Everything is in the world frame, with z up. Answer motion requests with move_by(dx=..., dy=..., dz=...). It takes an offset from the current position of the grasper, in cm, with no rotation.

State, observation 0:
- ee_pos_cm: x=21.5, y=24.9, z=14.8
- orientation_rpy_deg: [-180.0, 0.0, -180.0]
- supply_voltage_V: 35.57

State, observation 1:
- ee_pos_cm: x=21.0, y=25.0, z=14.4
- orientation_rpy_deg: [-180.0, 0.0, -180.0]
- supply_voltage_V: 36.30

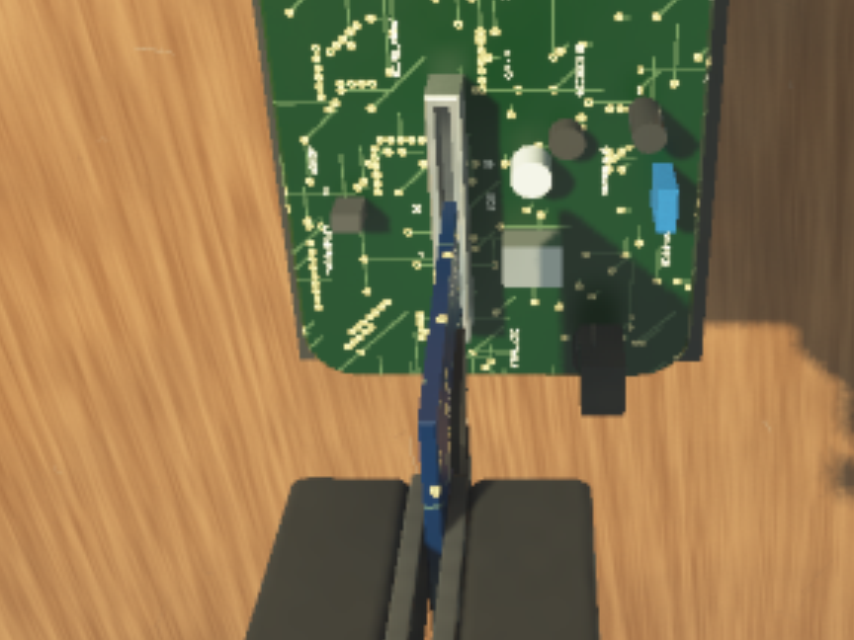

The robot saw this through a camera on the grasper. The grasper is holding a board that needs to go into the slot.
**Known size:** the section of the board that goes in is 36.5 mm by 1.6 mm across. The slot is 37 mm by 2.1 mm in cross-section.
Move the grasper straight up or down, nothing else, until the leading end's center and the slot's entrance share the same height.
move_by(dx=0.0, dy=0.0, dz=-1.2)
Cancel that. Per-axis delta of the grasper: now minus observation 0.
x=-0.5, y=0.1, z=-0.4
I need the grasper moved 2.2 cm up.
move_by(dx=0.0, dy=0.0, dz=2.2)
